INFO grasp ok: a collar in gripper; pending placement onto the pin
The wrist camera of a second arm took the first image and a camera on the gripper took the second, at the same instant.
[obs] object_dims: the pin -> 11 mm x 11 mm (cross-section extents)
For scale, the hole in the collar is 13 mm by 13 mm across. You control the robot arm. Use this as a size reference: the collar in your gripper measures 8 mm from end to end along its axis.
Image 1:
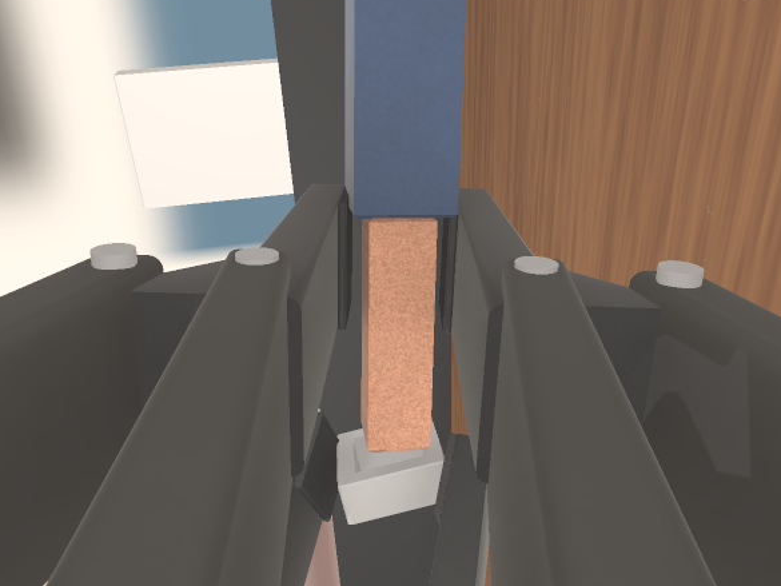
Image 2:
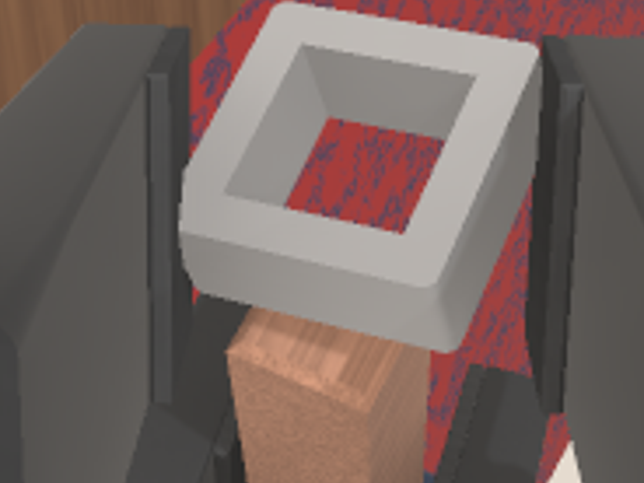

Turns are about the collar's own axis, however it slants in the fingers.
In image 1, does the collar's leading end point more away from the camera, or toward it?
Toward
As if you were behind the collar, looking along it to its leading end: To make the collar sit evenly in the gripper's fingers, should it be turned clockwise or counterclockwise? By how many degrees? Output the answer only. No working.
22° counterclockwise
